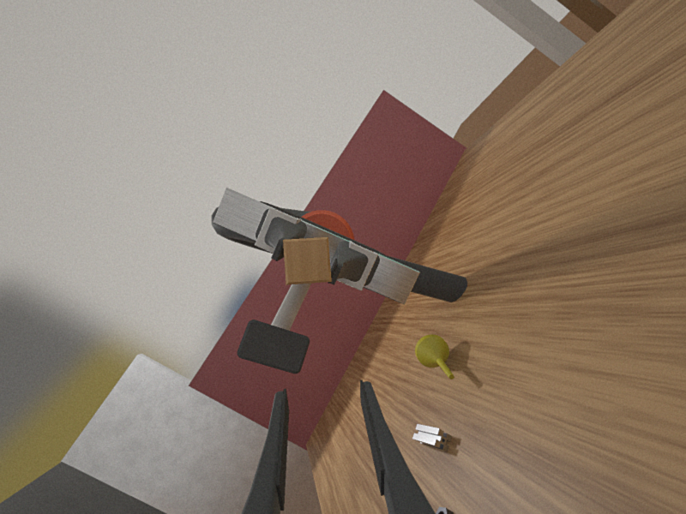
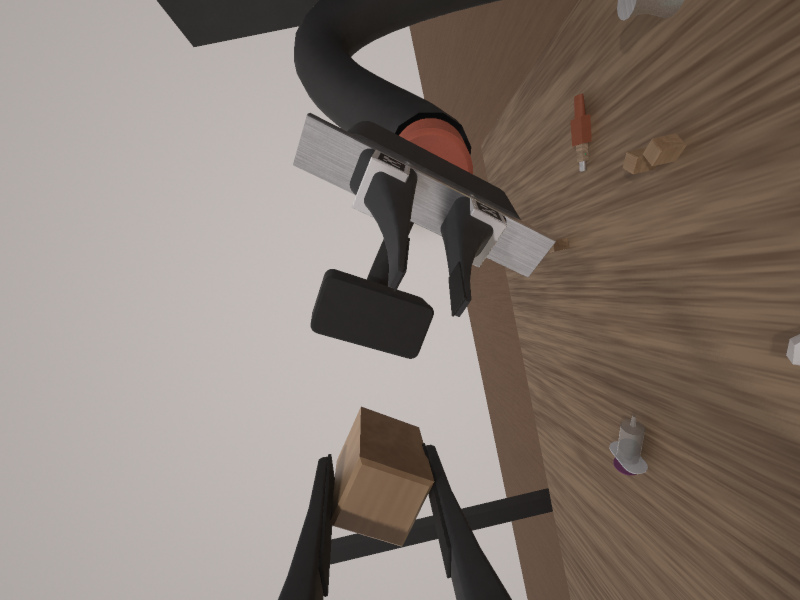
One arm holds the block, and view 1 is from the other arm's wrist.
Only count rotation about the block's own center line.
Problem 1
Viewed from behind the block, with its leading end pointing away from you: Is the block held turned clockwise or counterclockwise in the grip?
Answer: clockwise
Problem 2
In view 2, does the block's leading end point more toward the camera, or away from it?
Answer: away
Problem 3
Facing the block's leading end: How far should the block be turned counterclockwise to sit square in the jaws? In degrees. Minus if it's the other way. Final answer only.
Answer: -27
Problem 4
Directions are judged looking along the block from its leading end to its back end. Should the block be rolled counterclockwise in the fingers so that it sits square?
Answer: no
